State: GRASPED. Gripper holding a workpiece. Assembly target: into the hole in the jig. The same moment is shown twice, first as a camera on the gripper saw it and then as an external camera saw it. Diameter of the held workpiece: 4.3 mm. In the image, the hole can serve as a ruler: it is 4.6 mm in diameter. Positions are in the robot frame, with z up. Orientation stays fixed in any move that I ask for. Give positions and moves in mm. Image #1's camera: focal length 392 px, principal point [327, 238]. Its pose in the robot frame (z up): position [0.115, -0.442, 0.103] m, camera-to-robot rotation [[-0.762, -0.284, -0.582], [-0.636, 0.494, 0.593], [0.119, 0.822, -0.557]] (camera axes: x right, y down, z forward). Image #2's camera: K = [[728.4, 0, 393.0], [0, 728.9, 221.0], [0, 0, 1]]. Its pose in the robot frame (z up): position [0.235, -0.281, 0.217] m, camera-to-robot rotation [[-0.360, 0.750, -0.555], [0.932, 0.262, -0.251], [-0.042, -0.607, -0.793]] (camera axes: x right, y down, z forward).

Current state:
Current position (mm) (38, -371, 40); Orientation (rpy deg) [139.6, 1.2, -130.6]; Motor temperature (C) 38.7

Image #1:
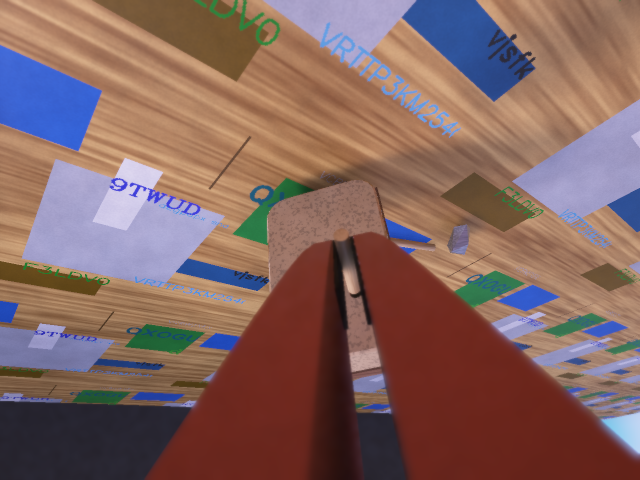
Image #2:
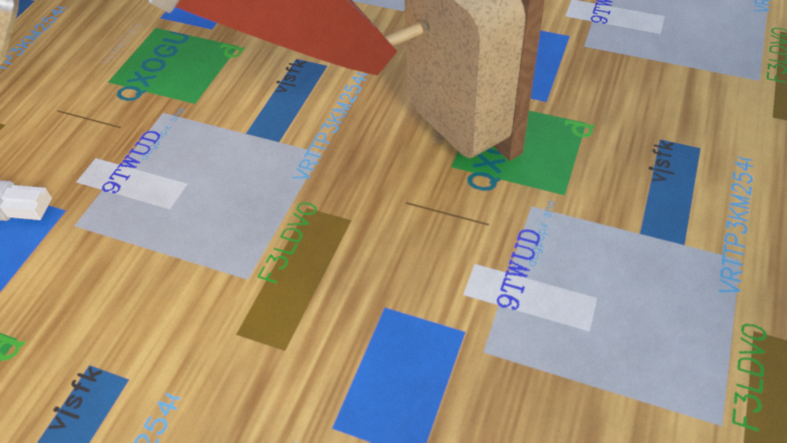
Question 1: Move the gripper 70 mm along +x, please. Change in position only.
(70, 0, 0)
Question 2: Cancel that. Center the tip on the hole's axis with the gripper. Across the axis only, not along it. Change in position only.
(0, 0, 0)
